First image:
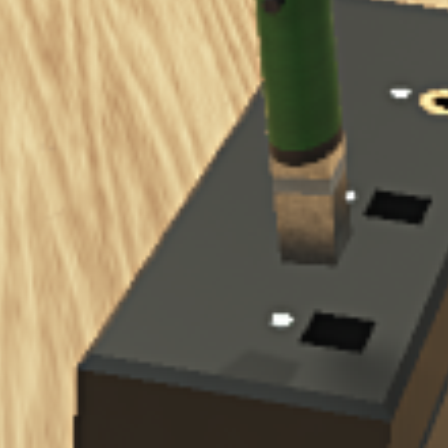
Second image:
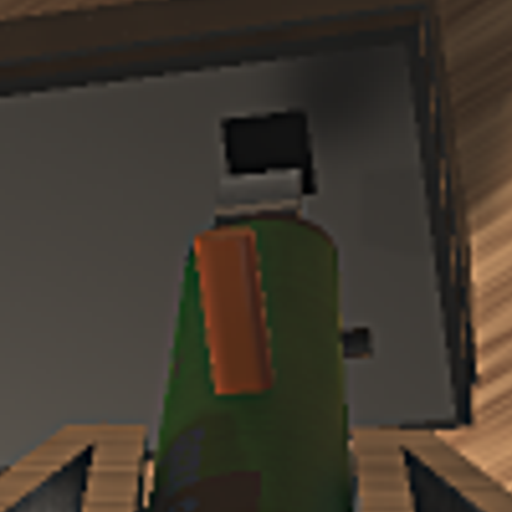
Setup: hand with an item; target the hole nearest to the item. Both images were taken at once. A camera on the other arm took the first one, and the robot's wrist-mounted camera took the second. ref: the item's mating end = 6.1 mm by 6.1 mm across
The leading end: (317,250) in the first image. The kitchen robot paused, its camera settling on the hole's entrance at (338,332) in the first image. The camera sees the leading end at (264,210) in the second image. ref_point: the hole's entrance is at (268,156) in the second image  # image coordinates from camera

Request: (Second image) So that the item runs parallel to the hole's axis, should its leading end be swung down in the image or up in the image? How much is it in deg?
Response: down, 6.9 deg
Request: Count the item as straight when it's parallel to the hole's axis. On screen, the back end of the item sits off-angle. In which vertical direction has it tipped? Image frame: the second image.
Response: Down
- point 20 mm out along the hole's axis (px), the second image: (246,196)
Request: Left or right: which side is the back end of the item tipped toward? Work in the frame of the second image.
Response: Right
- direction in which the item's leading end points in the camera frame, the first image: [0.03, 0.89, 0.46]
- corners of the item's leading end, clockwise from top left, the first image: (297,234), (352,237), (337,267), (281,263)
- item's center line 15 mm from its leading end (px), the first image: (305,125)
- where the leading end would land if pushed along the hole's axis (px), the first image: (312,328)
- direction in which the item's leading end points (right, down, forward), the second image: [0.06, -0.24, 0.97]
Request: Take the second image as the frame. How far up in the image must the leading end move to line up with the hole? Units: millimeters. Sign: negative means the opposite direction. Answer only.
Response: 2.8
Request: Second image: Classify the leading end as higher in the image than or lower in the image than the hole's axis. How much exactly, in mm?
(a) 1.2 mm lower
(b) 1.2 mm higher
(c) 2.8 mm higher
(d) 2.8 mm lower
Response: d
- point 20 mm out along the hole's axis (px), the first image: (349,167)
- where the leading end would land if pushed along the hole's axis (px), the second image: (274,190)
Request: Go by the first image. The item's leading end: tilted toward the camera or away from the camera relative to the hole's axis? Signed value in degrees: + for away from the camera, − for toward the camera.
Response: 1.2
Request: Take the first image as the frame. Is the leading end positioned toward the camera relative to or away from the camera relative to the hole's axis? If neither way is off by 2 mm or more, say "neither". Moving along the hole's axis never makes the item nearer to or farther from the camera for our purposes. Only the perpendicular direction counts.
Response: neither
